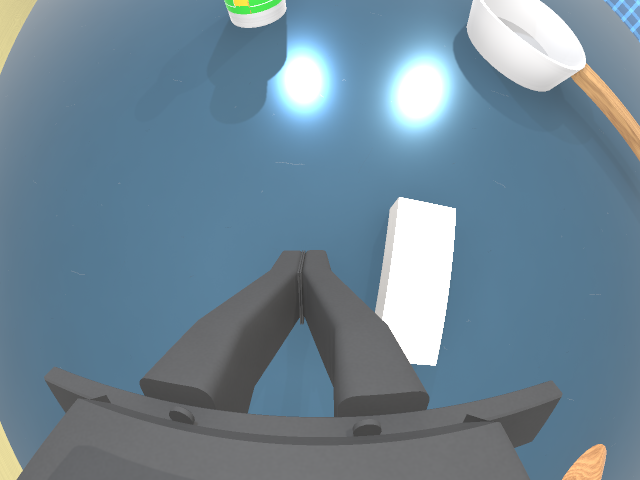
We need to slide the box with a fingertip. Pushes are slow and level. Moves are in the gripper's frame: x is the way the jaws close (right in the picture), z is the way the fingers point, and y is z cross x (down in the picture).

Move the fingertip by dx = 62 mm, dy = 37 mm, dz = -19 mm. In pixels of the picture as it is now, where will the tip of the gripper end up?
(430, 352)

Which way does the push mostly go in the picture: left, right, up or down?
right

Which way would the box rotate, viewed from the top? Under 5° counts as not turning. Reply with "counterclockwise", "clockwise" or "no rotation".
counterclockwise
